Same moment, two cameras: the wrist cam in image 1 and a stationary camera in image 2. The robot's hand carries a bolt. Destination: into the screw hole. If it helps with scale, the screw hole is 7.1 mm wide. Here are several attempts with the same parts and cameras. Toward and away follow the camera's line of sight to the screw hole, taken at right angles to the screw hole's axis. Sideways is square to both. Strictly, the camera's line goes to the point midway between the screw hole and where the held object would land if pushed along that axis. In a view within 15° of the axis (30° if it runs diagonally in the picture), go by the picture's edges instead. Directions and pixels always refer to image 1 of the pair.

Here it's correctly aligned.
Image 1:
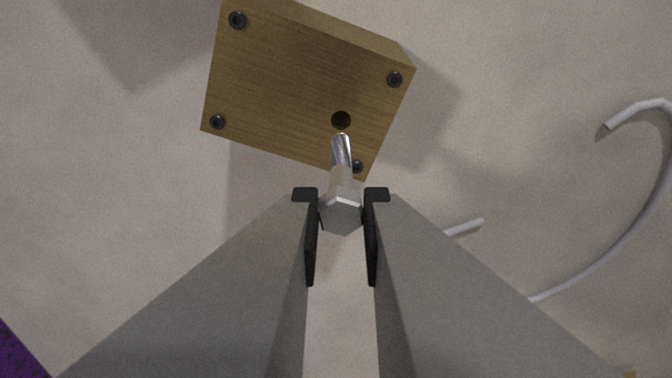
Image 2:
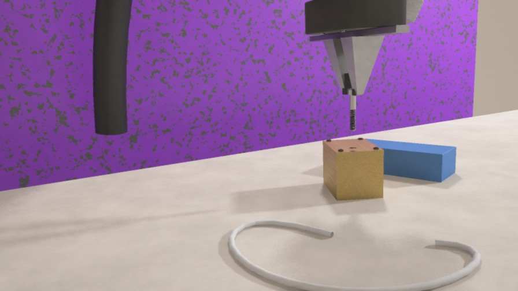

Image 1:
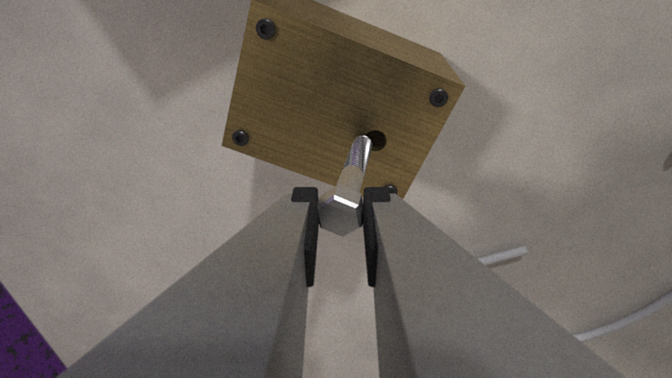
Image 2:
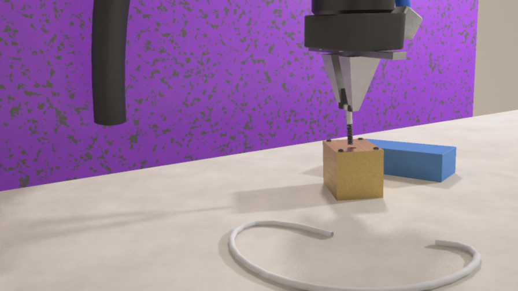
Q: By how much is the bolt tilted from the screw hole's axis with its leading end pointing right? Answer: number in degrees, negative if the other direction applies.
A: 6

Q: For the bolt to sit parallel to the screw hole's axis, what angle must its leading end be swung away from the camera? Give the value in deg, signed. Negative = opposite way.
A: -1

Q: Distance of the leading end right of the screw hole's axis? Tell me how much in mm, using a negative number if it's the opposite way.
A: -3.7

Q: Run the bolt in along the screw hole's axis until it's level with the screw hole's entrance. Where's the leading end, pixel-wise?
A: (363, 140)

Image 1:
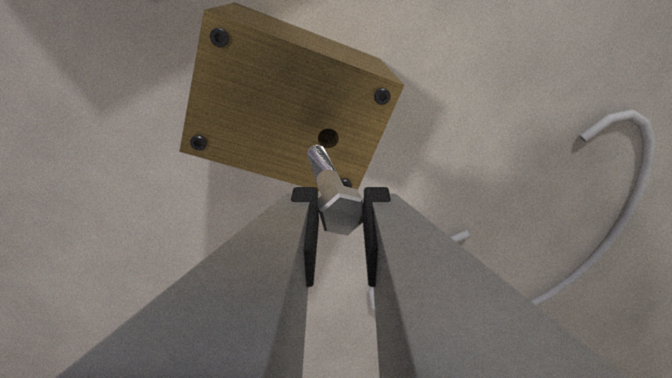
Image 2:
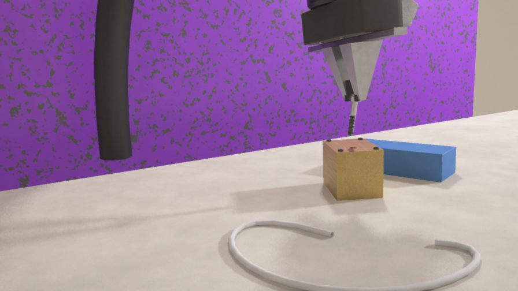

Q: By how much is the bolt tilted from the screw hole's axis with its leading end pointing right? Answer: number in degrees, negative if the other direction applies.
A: -8

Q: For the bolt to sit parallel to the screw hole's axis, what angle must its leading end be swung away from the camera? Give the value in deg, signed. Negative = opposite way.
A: -4

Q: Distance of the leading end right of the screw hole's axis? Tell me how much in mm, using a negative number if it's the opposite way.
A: -4.1

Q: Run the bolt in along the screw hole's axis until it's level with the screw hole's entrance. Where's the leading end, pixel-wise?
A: (316, 139)

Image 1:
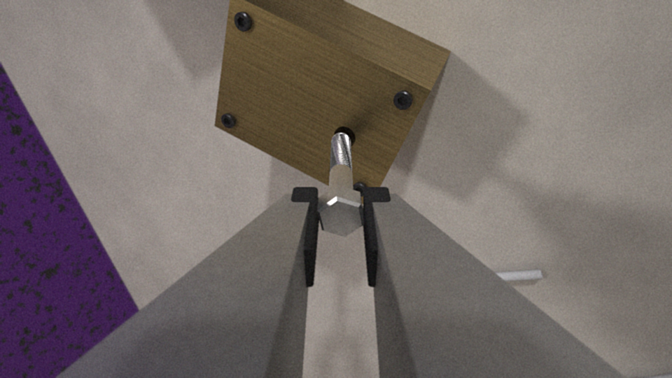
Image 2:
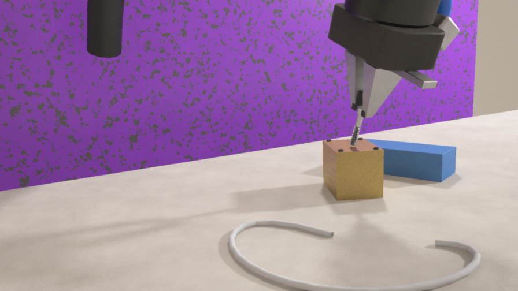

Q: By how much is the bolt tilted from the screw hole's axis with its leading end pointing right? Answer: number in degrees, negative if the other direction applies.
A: -15

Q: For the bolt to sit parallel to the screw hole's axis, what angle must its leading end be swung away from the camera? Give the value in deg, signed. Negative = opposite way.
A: -14

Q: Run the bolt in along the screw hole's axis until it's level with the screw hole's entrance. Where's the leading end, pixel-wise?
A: (344, 136)

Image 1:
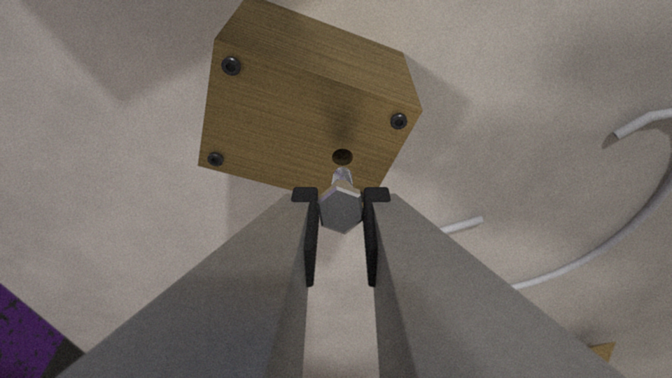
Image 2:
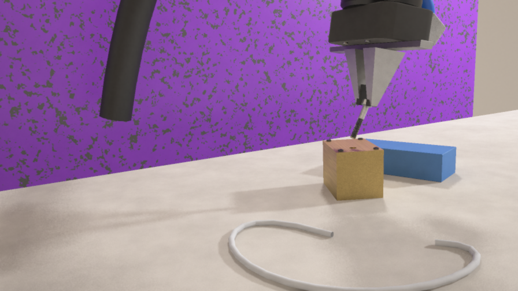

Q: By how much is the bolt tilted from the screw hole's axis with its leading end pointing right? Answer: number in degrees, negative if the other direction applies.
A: 1

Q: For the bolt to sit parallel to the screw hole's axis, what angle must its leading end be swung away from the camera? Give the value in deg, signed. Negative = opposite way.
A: -28

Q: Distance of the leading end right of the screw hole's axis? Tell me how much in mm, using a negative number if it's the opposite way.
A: 0.0

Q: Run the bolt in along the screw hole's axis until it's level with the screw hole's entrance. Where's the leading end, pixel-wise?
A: (342, 157)
